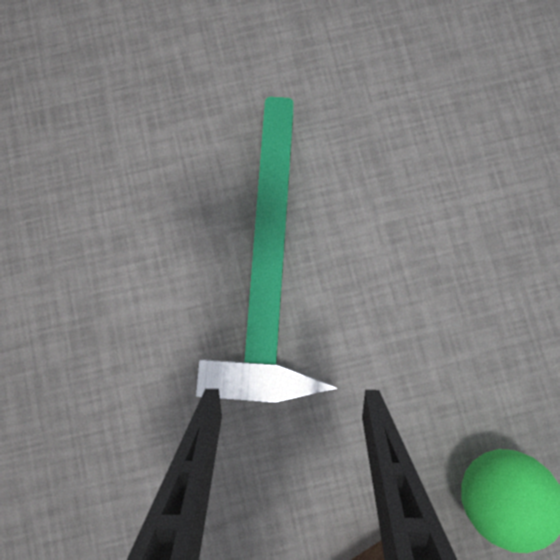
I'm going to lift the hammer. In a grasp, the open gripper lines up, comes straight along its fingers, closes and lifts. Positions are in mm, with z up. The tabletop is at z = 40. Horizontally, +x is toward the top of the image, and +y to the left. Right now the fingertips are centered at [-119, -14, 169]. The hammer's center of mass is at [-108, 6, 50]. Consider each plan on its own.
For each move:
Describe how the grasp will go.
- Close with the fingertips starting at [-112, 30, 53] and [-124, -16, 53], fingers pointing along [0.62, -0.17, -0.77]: A finger hits the hammer on the way in.
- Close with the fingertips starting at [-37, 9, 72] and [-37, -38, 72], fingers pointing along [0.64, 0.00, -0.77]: The fingers miss it, and close on air.
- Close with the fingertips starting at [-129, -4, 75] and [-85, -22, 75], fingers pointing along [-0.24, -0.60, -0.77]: The fingers miss it, and close on air.
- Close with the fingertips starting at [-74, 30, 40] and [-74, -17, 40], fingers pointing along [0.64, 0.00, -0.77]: A finger hits the table on the way in.
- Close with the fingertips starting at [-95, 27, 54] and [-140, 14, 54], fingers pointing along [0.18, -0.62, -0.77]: It's held firmly, and lifts cleanly.
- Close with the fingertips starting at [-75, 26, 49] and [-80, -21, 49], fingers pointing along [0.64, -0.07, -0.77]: It's held firmly, and lifts cleanly.
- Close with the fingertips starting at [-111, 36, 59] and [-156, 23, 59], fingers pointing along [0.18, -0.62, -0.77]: A finger hits the hammer on the way in.
